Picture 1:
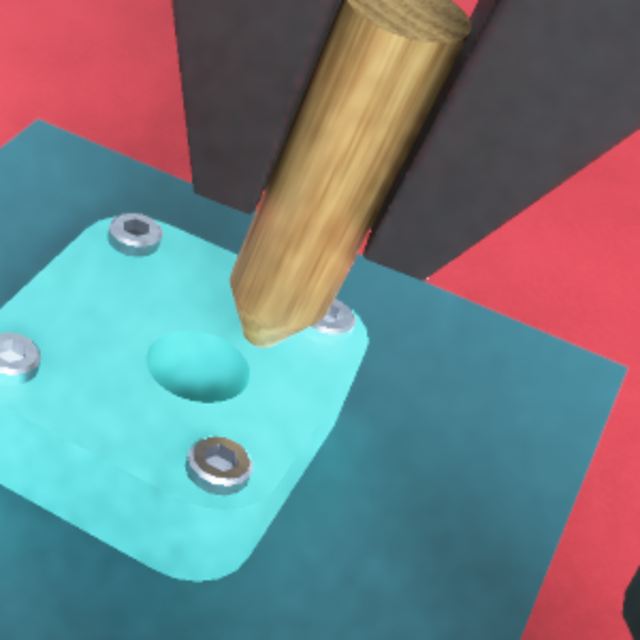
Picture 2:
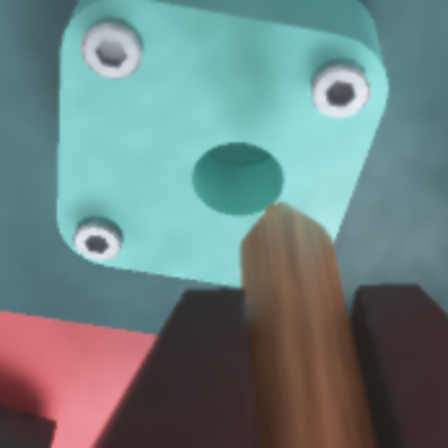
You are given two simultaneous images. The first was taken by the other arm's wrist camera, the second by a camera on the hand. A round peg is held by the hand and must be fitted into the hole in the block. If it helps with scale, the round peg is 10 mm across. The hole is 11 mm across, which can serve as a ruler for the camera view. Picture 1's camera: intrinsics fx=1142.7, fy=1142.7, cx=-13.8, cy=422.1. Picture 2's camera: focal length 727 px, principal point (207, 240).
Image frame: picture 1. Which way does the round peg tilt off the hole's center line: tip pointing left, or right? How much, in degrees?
4.6° left

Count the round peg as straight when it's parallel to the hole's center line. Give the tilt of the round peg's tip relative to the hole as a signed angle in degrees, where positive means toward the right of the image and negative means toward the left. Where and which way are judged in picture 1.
-4.6°

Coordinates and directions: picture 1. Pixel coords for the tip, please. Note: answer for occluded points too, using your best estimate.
(259, 335)

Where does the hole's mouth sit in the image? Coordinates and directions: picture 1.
(198, 365)

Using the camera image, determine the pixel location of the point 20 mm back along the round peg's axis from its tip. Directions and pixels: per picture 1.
(333, 172)

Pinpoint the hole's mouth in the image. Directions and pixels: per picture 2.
(237, 180)

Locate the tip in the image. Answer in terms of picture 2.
(281, 214)

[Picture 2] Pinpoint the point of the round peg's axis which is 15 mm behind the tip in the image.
(294, 314)

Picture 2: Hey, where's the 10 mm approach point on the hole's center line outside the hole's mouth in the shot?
(234, 236)

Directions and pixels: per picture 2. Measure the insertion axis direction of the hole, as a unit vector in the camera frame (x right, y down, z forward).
[0.07, -0.67, 0.74]

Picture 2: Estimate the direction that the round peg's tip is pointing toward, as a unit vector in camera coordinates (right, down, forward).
[-0.01, -0.67, 0.74]

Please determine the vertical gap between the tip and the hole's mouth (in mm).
6.3

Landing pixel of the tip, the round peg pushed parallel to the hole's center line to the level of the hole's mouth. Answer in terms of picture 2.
(280, 180)

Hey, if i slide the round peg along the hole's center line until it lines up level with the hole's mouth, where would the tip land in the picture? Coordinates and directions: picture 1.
(244, 380)
